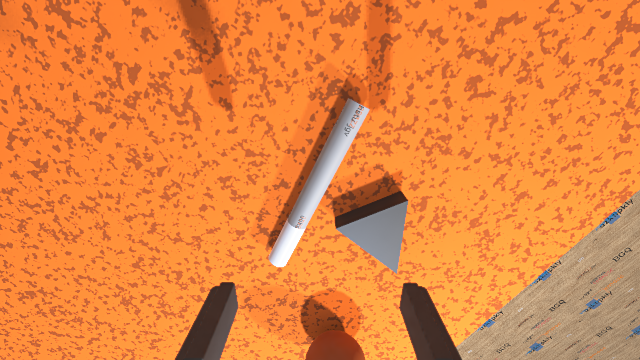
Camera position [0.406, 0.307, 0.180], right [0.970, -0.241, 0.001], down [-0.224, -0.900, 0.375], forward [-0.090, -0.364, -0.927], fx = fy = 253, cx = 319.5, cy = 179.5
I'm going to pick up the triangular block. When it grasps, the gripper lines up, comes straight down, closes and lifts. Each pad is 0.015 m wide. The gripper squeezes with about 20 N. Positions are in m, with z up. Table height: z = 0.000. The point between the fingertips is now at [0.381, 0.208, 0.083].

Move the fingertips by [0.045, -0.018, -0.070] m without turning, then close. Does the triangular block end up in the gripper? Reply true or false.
true

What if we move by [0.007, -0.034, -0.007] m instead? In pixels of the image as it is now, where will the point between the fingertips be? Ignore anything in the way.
[345, 326]

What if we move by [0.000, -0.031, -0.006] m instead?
[332, 327]

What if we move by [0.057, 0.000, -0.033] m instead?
[409, 234]

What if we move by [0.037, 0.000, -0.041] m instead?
[375, 234]
